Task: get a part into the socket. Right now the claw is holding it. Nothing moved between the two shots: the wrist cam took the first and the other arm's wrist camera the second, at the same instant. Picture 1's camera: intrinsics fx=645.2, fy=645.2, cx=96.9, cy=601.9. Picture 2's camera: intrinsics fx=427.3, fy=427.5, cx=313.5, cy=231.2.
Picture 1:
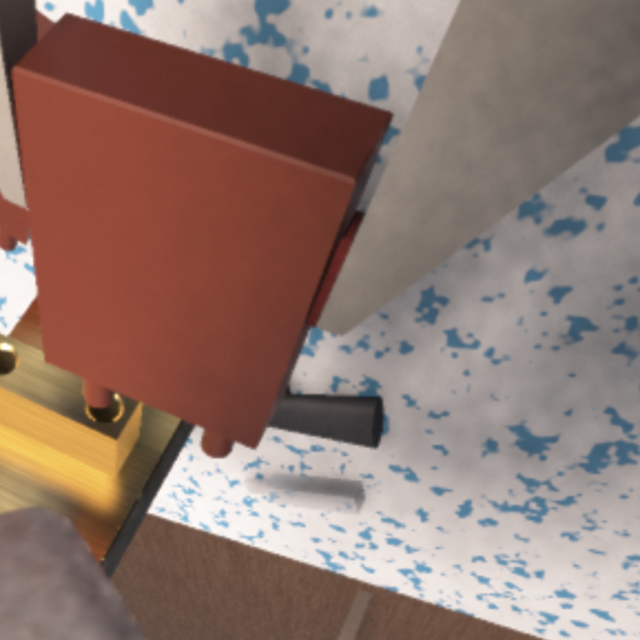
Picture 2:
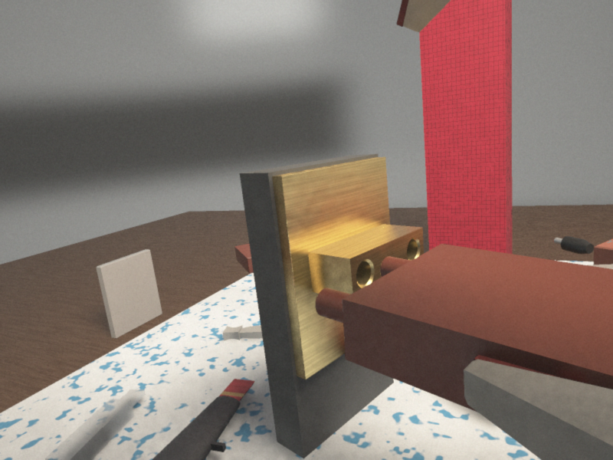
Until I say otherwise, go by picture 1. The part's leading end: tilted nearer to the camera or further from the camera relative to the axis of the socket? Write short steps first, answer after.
If it were straight, the part would be seen about 34° from end-on
It's seen about 38° from end-on
Its tail end leans 38 - 34 = 4° further from the camera, so its leading end points nearer to the camera
Answer: Nearer
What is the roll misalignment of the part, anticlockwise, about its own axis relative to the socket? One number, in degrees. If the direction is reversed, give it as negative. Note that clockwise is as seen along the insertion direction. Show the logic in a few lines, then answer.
Across its leading end, its midline runs from [86, 391] to [230, 452]
Matched to the socket, that would run from [86, 391] to [230, 452]
So it's rolled about 0°
Answer: 0
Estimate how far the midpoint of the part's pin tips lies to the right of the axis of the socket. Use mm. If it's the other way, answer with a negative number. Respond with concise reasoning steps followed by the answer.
Leading end at [156, 421], socket at [51, 382]
Gap along the axis ≈ 8.7 mm
Pushed straight in, it lands at [153, 442]
Its miss has a component of 102.6 px to the right
Scale that way ≈ 4.05 px/mm
Offset = 102.6 / 4.05 = 25.3 mm
Answer: 25.3
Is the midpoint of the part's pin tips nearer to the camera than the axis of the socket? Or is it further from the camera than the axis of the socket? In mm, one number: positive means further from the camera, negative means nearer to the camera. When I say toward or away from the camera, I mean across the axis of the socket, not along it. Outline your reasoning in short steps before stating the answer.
Picture 1: leading end at [156, 421], socket at [51, 382]
Picture 2: leading end at [356, 283], socket at [391, 261]
Let g be the gap along the axis, d the offset away from picture 1's camera, and s the offset to the right in picture 1
s ≈ 25.3 mm
In picture 1 it looks -10.4 mm out along the axis: 0.61 g + 0.79 d - 0.1 s = -10.4
In picture 2 it looks -8.7 mm out along the axis: 0.84 g + 0.4 d - 0.36 s = -8.7
Solving: g = 8.3 mm, d = -16.3 mm
Answer: -16.3
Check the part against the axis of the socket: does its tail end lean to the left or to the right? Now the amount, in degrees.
0°
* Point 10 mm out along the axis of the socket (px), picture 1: [48, 356]
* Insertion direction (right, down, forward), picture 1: [0.00, 0.31, 0.95]
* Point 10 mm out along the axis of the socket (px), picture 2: [416, 264]
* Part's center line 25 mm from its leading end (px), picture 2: [439, 303]
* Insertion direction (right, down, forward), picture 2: [-0.72, -0.08, 0.69]
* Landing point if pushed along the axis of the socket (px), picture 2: [333, 278]
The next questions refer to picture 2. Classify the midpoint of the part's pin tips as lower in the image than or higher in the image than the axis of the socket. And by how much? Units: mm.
8.6 mm lower
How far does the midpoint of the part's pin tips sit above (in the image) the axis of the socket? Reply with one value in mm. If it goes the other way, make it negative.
-8.6
